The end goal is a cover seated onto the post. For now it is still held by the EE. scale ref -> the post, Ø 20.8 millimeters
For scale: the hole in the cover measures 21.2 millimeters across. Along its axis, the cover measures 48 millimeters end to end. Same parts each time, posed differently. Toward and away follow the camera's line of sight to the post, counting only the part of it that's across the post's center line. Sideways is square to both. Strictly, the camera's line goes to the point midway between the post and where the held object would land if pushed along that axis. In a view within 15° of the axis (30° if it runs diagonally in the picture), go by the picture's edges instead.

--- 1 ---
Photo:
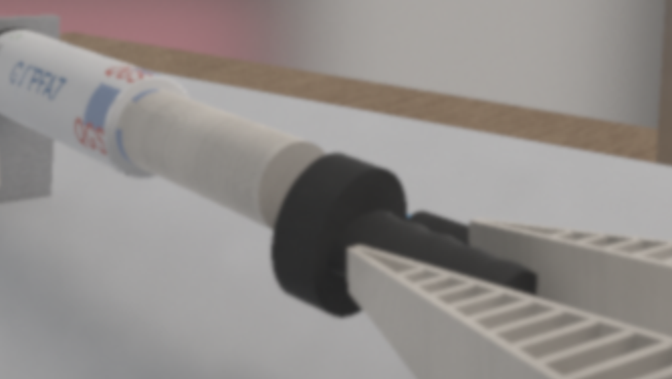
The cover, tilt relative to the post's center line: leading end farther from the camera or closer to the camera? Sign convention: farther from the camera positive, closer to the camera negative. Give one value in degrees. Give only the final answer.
-13

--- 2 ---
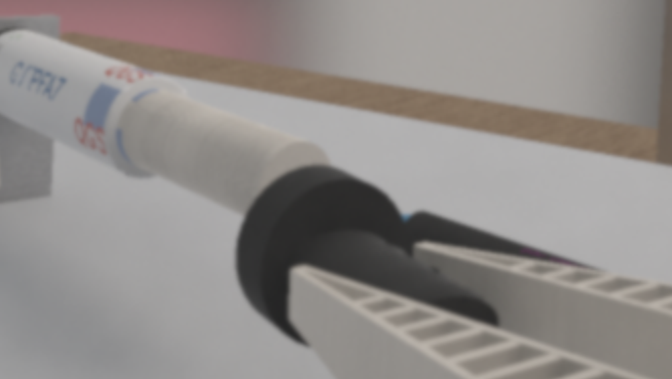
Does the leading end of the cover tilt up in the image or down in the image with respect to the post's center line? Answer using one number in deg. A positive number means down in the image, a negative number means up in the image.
-4
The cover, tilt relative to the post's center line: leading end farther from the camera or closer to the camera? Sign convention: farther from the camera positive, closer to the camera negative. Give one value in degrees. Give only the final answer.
10

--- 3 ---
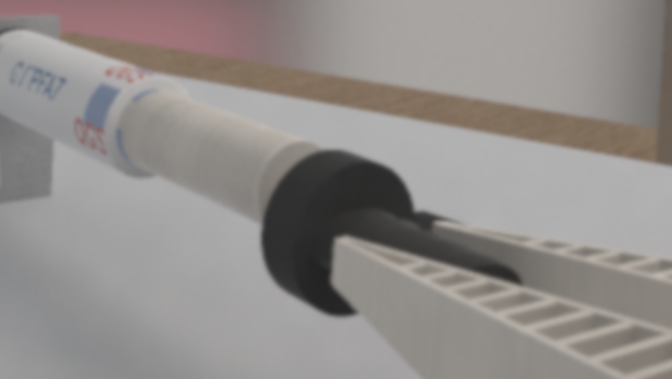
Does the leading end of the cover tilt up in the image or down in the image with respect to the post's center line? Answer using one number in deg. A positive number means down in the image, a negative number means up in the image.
-1
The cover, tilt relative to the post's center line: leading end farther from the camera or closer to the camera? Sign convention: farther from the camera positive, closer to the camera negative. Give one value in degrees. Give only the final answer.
2

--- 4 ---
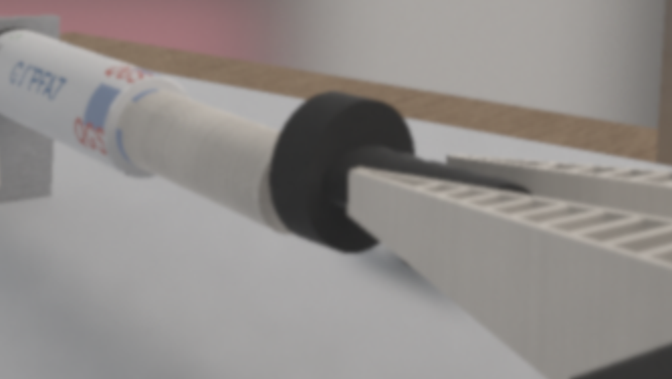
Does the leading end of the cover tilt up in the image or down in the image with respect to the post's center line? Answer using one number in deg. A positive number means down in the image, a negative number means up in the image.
3
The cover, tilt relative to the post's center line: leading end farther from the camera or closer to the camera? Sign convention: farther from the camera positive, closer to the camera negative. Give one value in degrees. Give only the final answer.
-3

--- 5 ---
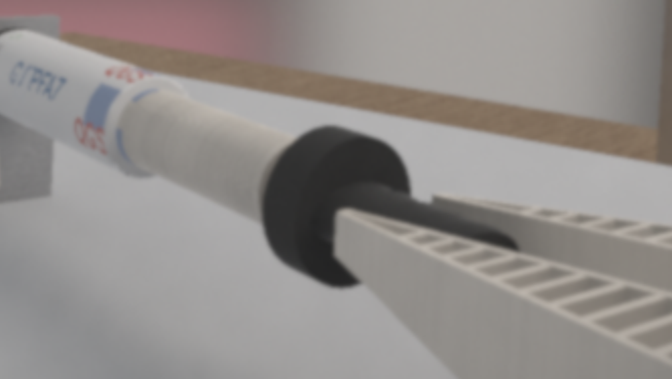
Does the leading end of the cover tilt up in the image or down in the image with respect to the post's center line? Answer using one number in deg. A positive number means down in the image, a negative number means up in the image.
0
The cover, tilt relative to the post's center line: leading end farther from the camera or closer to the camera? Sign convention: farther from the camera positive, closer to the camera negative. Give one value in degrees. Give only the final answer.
0

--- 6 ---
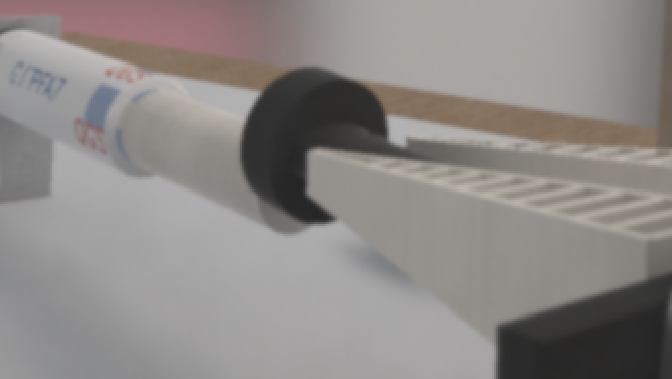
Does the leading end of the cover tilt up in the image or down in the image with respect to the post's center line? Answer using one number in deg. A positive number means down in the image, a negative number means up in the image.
-4

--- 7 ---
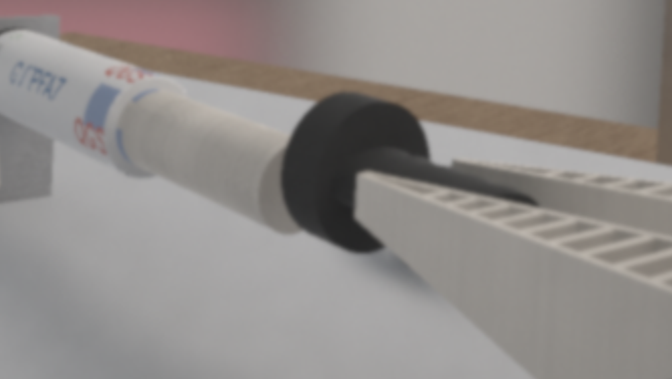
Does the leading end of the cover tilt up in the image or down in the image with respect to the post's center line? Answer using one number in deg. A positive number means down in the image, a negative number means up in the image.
0
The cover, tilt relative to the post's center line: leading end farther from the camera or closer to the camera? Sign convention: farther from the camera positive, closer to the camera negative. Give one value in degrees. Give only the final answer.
0

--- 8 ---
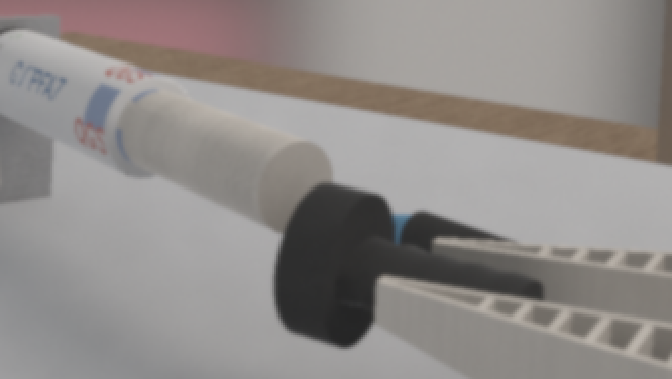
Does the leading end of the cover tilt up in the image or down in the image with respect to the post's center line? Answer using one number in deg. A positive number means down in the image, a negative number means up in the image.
8
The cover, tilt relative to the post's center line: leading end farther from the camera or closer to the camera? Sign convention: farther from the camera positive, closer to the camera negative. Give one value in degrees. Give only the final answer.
-20
